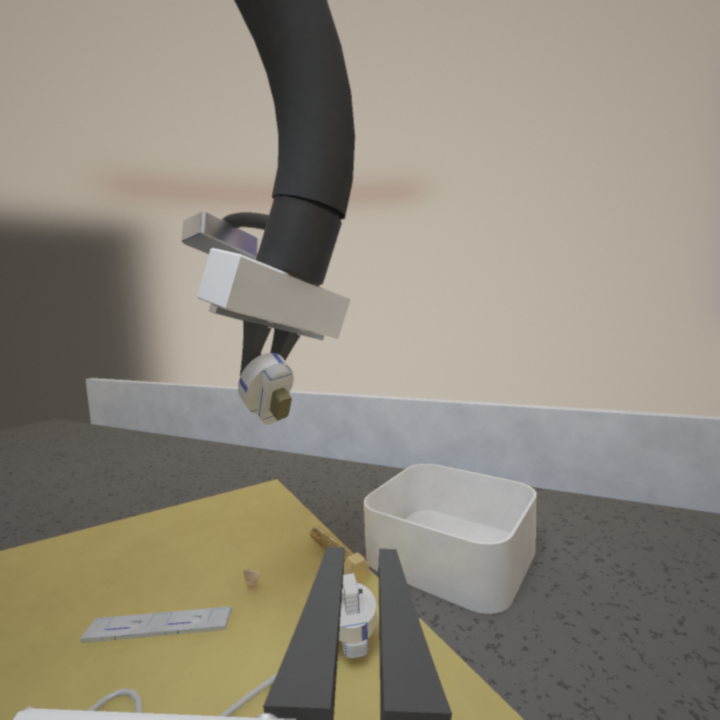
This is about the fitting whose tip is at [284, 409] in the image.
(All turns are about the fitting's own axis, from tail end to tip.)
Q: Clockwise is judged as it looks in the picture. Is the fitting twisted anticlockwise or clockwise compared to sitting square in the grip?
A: Anticlockwise
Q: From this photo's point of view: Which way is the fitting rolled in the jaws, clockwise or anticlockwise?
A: Anticlockwise
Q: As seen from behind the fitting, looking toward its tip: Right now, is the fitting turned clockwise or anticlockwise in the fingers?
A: Clockwise
